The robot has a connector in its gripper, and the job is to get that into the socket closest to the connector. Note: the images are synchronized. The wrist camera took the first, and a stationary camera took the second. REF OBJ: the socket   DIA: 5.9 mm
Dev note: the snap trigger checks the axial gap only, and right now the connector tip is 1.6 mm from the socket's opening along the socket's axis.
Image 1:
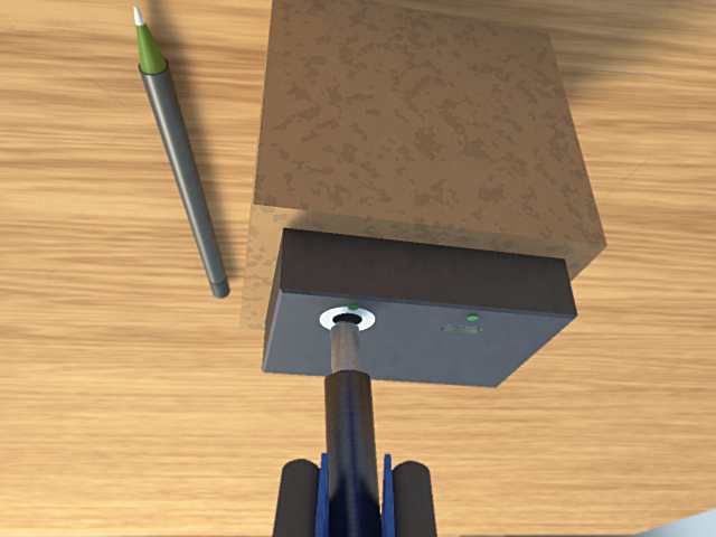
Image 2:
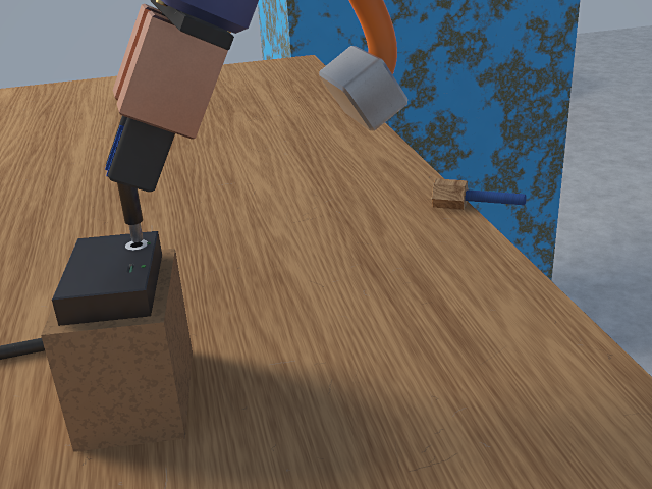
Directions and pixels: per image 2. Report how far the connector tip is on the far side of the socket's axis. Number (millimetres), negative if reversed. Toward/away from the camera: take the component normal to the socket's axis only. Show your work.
Image 2: tip at x=137, y=241, socket at x=136, y=244
Image 1: tip at x=344, y=325, socket at x=347, y=319
Let g be the gap along the axis, d the offset away from image 2's camera, and s the offset to the right in image 2
s ≈ 0.8 mm
In image 2 it looks 1.6 mm out along the axis: 0.9 g + 0.43 d = 1.6
In image 1 it looks -0.5 mm across the axis (right is positive): -1.0 d + 0.01 s = -0.5
Solving: g = 1.5 mm, d = 0.5 mm
=> +0.5
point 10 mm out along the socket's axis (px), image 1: x=347, y=368
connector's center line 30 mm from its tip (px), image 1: x=353, y=488
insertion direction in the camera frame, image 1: [-0.02, -0.85, 0.52]
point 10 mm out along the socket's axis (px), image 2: x=133, y=226
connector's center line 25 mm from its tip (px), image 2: x=128, y=194
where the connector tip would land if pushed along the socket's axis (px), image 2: x=138, y=244
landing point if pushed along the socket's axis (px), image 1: x=344, y=317
